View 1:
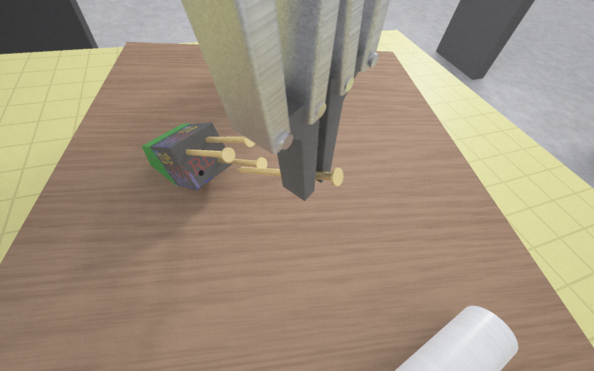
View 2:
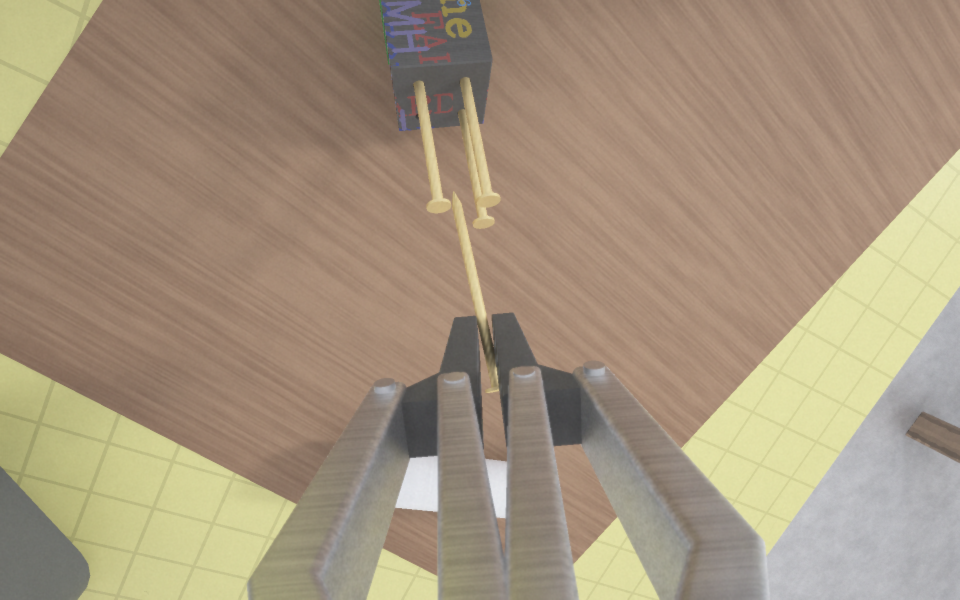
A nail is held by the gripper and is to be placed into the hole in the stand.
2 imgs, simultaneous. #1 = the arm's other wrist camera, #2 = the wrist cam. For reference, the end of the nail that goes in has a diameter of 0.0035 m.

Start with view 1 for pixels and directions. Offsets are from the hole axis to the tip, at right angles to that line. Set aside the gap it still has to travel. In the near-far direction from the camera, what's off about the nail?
It's too far from the camera.

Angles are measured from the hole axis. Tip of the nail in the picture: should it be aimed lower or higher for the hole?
higher

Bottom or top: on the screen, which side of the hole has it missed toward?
top

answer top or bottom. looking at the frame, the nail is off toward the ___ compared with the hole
top
